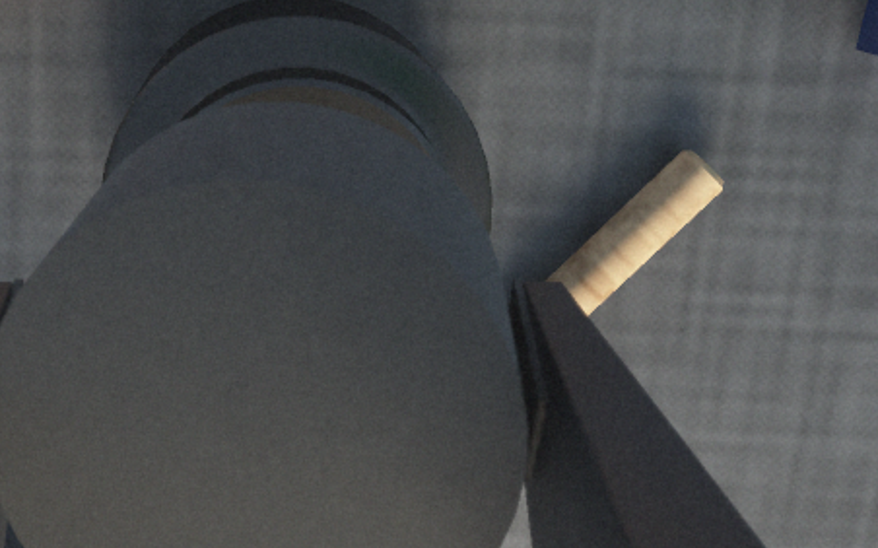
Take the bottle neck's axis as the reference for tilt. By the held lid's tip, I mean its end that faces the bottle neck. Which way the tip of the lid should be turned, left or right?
It should be turned to the left.
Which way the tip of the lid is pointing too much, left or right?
It points too much to the right.
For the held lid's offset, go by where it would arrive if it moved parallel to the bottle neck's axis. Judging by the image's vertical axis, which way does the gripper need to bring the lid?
Down
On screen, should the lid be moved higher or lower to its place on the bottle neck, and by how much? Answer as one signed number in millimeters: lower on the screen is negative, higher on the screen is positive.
-2 mm
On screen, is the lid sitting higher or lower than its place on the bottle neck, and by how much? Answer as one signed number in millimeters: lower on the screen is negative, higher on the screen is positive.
+2 mm
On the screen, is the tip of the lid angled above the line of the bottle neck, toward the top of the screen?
Yes
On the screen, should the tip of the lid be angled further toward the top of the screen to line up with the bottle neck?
No
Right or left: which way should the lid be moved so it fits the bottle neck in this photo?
right
